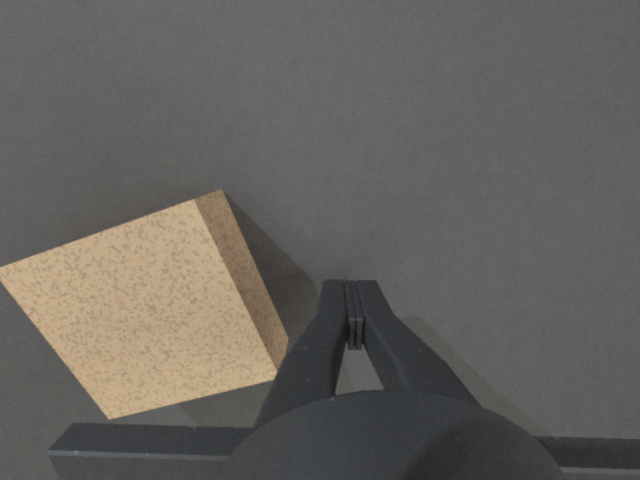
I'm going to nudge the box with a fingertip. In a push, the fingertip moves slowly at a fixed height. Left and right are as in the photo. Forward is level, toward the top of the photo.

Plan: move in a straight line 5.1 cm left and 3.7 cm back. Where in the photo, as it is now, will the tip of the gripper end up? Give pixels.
[246, 355]

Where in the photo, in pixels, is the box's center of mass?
[162, 309]

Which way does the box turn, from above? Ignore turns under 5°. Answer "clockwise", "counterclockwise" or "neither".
clockwise

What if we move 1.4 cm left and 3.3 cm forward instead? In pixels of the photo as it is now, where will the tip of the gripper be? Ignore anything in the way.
[318, 224]

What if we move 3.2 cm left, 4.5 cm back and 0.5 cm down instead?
[285, 360]

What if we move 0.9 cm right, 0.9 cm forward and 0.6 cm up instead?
[372, 281]
